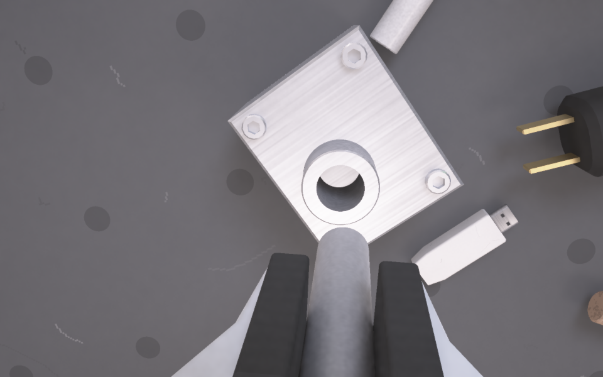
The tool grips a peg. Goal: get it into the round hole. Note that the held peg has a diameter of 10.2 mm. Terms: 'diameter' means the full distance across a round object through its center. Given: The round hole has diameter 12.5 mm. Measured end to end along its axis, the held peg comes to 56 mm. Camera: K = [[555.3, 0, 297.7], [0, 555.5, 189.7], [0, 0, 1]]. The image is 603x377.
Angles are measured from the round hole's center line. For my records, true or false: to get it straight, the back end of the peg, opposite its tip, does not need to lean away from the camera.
True
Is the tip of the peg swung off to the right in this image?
Yes.
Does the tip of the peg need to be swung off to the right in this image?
No.
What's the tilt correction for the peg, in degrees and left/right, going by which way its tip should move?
3° left
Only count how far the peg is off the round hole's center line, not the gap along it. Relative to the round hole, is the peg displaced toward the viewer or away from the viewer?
Away from the viewer
